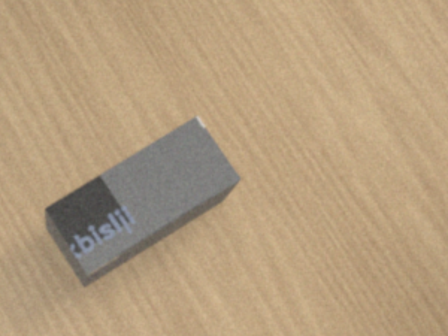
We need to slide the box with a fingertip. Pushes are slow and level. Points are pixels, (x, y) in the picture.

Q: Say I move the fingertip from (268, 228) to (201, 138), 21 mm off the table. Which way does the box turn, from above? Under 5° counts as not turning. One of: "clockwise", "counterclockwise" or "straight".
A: counterclockwise
